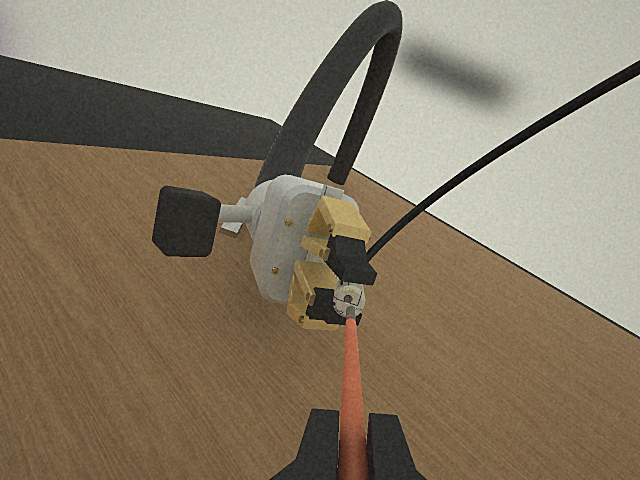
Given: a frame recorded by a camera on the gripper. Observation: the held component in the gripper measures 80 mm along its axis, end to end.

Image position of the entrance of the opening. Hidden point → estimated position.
(348, 299)

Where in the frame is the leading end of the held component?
(350, 309)

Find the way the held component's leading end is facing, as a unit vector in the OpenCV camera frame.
[0.09, -0.35, 0.93]

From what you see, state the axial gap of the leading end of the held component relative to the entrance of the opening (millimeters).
11.4 mm

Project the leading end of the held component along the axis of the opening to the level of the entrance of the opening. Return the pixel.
(350, 299)

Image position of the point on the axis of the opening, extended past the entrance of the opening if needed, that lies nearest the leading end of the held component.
(348, 309)

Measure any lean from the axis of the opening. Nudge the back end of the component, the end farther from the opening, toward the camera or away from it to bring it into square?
Toward the camera
